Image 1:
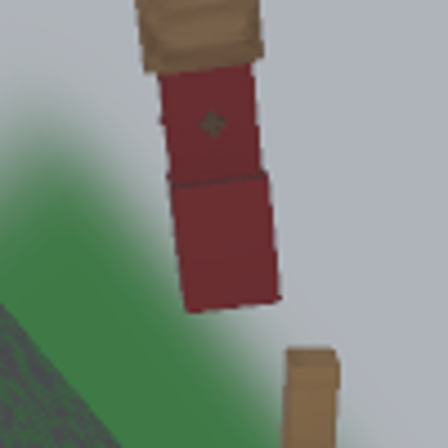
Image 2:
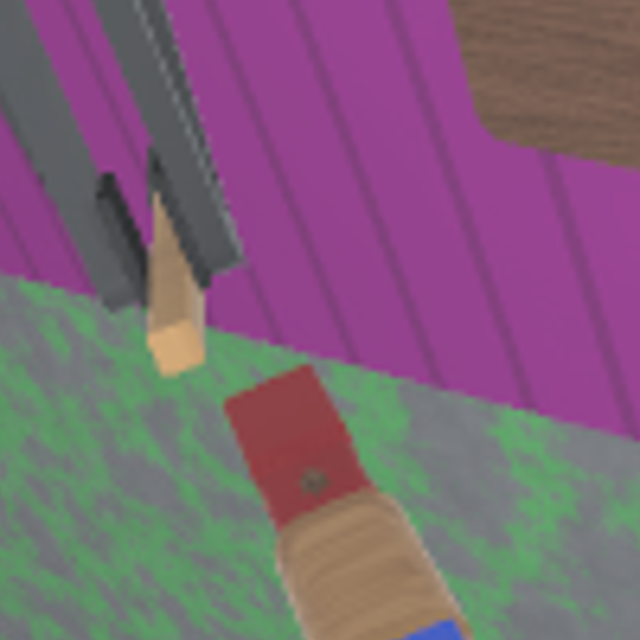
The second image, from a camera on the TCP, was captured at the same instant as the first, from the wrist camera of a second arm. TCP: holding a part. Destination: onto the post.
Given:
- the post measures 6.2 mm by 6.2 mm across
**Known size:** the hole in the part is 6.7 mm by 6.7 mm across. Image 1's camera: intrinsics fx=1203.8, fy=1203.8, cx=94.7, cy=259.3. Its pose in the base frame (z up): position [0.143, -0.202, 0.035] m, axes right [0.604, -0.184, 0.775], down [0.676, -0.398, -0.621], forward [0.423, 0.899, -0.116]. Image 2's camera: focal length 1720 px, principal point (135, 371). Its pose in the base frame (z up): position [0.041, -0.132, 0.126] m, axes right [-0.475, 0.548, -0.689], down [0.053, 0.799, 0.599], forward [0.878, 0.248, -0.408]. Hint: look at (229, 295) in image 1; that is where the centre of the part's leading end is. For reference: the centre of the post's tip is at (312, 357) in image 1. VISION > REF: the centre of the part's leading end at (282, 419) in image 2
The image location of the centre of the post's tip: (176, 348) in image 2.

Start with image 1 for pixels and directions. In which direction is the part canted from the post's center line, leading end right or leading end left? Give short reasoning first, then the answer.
Leading end at (229, 295)
30 mm back along its center line: (204, 71)
If it were straight, that would be at (238, 73)
The difference has a component of 34.6 px left
At about 7.94 px/mm, that's 34.6 / 7.94 = 4.4 mm
Its tail end leans asin(4.4 / 30) = 8° that way, so its leading end points right
Final answer: right

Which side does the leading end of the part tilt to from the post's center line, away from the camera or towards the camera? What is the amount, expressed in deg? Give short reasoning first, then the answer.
If it were straight, the part would be seen about 68° from end-on
It's seen about 73° from end-on
Its tail end leans 73 - 68 = 5° away from the camera, so its leading end points towards the camera
Final answer: towards, 5°

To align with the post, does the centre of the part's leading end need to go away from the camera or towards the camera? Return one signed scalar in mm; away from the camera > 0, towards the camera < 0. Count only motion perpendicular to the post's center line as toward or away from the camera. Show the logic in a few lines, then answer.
Image 1: leading end at (229, 295), post at (312, 357)
Image 2: leading end at (282, 419), post at (176, 348)
Let g be the gap along the axis, d the offset away from image 1's camera, and s the offset to the right in image 1
s ≈ -11.1 mm
In image 1 it looks 7.3 mm out along the axis: 0.91 g + 0.41 d + 0.02 s = 7.3
In image 2 it looks 9.0 mm out along the axis: 0.37 g + 0.9 d + 0.22 s = 9.0
Solving: g = 3.1 mm, d = 11.4 mm
Final answer: -11.4

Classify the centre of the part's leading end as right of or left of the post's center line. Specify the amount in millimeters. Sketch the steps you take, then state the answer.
Leading end at (229, 295), post at (312, 357)
Gap along the axis ≈ 3.1 mm
Pushed straight on, it lands at (228, 316)
Its miss has a component of 86.5 px left
Scale that way ≈ 7.8 px/mm
Offset = 86.5 / 7.8 = 11.1 mm
Final answer: left, 11.1 mm

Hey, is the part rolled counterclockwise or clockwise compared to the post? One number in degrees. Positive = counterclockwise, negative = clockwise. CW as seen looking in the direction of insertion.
0
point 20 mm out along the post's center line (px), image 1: (323, 203)
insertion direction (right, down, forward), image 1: [0.00, 0.94, 0.34]
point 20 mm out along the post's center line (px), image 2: (176, 412)
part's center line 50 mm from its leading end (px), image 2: (385, 634)
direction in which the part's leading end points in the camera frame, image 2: [-0.13, -0.41, 0.90]
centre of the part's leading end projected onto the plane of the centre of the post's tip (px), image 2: (280, 410)

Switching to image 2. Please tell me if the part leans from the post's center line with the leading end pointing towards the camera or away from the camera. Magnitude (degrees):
towards, 3°
